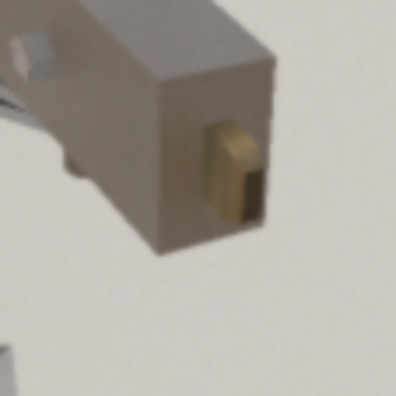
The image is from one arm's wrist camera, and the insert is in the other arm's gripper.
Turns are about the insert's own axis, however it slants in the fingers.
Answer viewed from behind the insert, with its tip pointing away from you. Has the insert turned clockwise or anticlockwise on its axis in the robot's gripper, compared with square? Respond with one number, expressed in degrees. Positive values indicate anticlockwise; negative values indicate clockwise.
16.9
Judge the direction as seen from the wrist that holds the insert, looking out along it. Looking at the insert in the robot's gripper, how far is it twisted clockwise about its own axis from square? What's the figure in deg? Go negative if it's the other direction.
-16.9
